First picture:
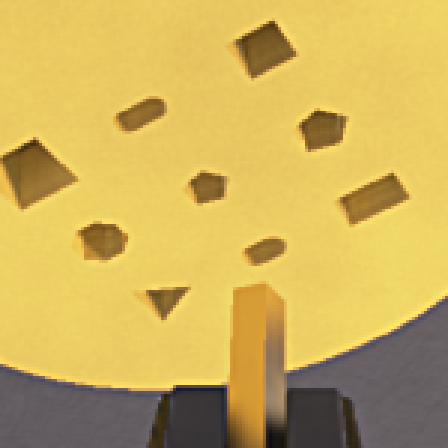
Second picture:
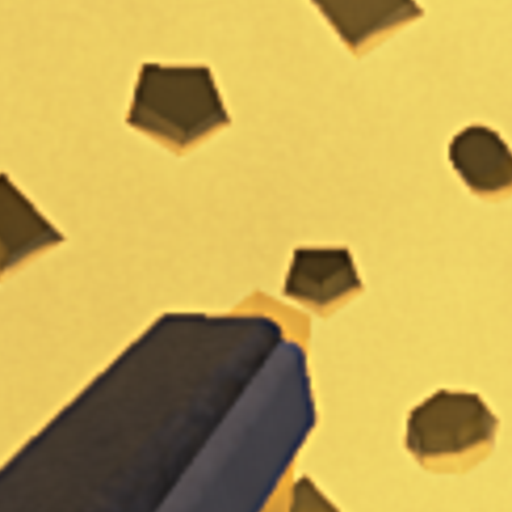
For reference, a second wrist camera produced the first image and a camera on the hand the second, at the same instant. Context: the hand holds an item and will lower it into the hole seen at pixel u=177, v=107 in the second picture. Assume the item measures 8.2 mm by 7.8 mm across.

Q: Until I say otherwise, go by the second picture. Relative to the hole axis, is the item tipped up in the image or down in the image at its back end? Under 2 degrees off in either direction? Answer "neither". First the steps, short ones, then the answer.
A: Leading end at (265, 331)
10 mm back along its center line: (256, 387)
If it were straight, that would be at (266, 366)
The difference has a component of 20.6 px down in the image
At about 11.74 px/mm, that's 20.6 / 11.74 = 1.8 mm
Its back end leans asin(1.8 / 10) = 10° that way, so its leading end points up in the image
Answer: down
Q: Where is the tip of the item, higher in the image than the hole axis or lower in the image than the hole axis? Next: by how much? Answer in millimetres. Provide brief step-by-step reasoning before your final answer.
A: Leading end at (265, 331), hole at (177, 107)
Gap along the axis ≈ 28.8 mm
Pushed straight in, it lands at (263, 250)
Its miss has a component of 149.1 px down in the image
Scale that way ≈ 9.92 px/mm
Offset = 149.1 / 9.92 = 15.0 mm
Answer: lower, 15.0 mm
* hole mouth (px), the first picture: (321, 130)
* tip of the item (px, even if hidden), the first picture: (256, 298)
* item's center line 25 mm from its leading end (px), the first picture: (253, 432)
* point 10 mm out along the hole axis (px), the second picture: (173, 124)
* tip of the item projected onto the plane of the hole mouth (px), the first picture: (229, 164)
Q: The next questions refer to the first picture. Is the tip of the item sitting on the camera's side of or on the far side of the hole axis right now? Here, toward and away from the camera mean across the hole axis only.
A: far side
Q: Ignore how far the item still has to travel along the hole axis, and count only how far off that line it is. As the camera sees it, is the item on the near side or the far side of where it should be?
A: the far side
